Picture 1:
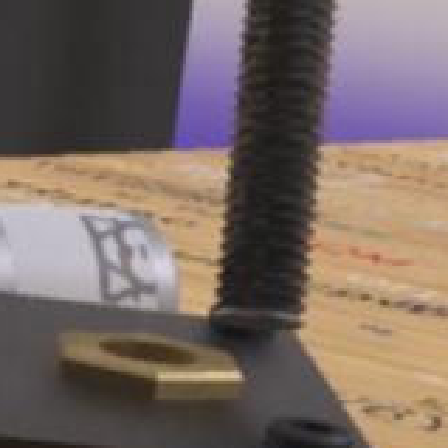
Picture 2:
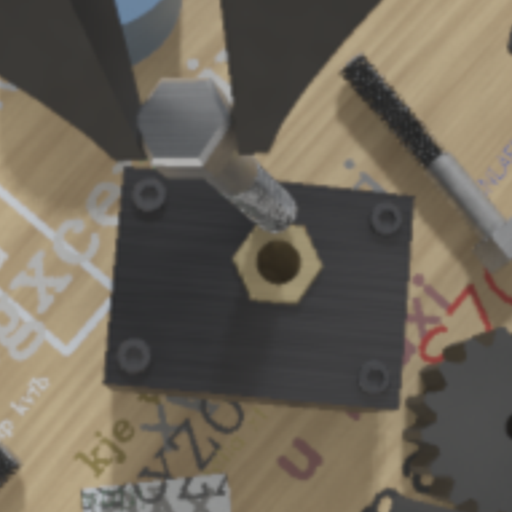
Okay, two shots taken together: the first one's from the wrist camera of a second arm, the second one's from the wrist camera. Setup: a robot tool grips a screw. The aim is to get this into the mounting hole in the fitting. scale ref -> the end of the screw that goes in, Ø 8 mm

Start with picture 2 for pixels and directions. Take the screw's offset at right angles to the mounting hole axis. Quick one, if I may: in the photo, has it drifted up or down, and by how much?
Up, 9 mm
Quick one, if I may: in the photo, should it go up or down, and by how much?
Down, 9 mm
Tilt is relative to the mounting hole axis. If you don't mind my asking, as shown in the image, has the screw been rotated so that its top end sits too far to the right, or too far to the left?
Its top end sits 19° too far to the left.
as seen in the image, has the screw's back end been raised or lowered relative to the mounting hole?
it's been raised.
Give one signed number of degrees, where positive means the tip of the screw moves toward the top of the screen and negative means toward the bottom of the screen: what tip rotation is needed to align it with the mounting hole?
2
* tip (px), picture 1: (258, 323)
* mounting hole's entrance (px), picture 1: (150, 352)
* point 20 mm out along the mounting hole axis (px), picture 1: (184, 108)
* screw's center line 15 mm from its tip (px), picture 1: (276, 145)
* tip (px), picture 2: (276, 212)
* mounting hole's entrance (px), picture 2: (278, 262)
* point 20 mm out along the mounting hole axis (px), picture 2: (291, 243)
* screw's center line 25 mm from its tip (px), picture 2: (241, 178)
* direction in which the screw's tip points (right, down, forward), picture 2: [0.27, 0.03, 0.96]
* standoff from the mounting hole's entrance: 3 mm
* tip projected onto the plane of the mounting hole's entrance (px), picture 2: (274, 216)
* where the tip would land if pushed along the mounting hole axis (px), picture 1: (252, 361)
